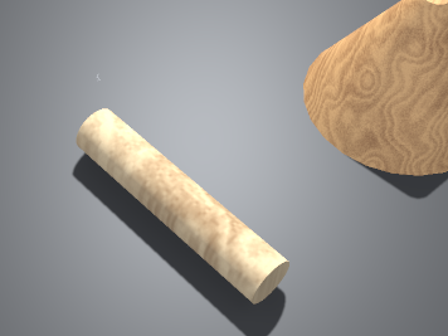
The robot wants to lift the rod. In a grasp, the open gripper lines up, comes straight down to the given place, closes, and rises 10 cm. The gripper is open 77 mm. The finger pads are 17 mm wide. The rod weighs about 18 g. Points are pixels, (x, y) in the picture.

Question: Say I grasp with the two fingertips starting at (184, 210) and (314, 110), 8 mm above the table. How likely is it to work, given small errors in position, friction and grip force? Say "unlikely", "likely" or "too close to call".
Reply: unlikely
